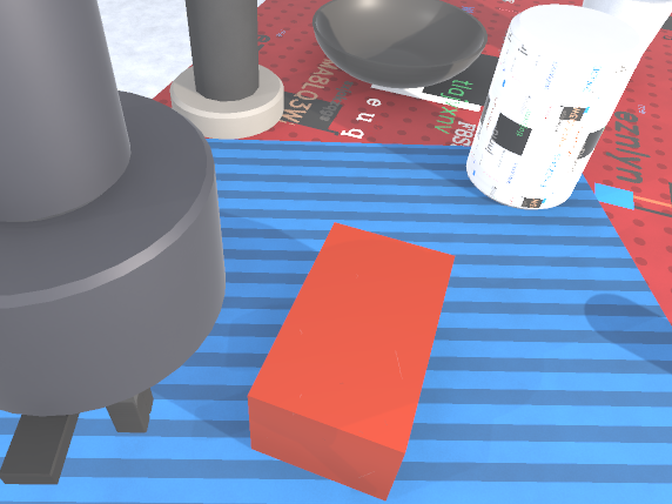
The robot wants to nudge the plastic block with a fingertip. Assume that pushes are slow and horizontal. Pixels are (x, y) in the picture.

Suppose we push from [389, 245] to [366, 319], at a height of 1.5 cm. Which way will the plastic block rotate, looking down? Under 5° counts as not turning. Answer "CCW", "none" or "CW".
none
